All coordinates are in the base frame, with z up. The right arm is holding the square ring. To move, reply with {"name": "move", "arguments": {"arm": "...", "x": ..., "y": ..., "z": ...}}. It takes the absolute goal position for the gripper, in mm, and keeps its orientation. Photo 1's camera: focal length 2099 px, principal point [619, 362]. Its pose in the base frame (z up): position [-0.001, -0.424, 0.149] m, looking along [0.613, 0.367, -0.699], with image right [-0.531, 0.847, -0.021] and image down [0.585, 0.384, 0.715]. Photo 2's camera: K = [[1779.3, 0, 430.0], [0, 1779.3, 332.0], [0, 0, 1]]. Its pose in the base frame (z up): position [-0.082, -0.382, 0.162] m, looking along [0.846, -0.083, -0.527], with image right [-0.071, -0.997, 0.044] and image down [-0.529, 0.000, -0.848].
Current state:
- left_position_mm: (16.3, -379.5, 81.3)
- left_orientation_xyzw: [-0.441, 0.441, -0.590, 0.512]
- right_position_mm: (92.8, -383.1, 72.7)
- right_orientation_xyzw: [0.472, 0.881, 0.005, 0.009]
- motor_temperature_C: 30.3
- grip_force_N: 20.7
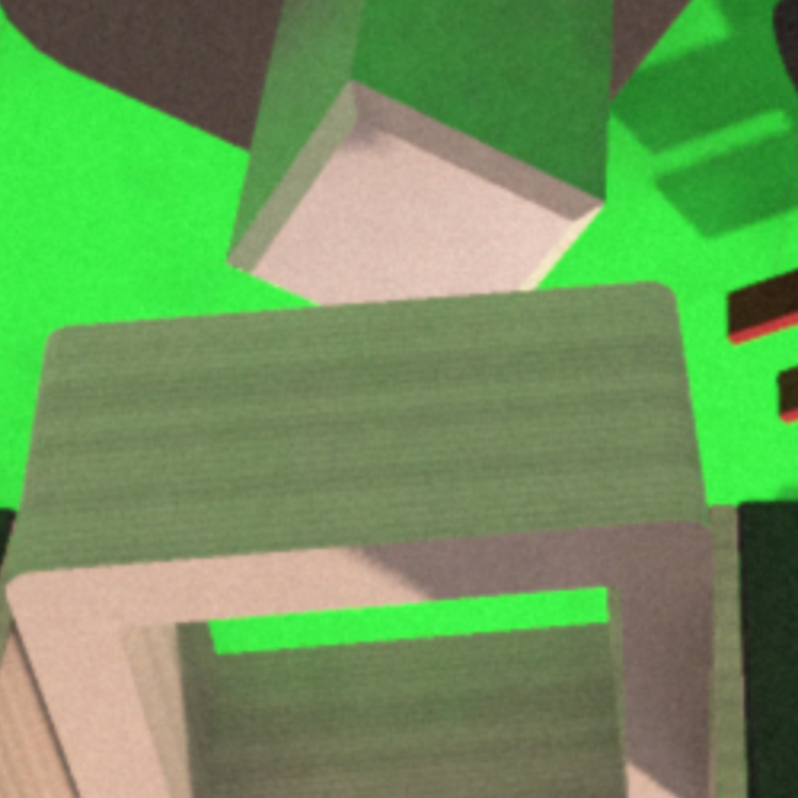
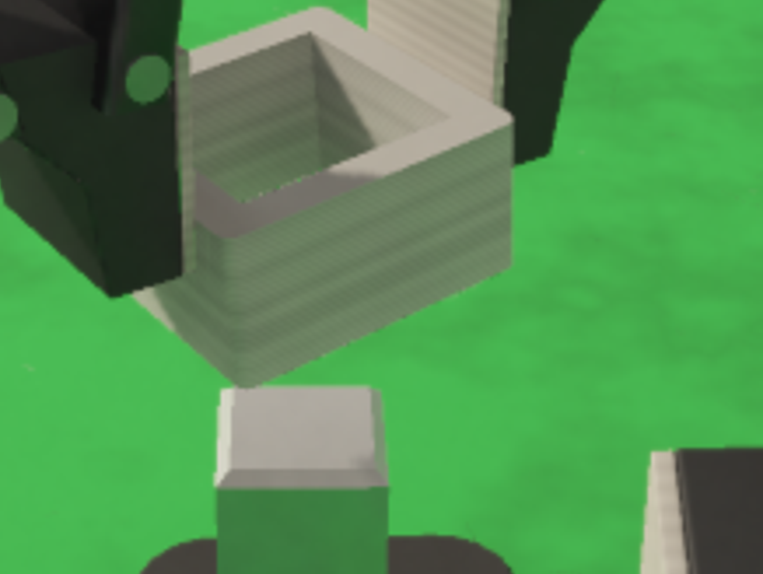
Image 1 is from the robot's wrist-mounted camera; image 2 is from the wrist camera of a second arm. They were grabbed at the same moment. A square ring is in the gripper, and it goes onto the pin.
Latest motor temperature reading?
30.3 C
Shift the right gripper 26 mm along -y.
{"name": "move", "arguments": {"arm": "right", "x": 92.8, "y": -409.1, "z": 72.7}}
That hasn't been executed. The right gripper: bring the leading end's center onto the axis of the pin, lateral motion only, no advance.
{"name": "move", "arguments": {"arm": "right", "x": 92.6, "y": -384.4, "z": 72.7}}
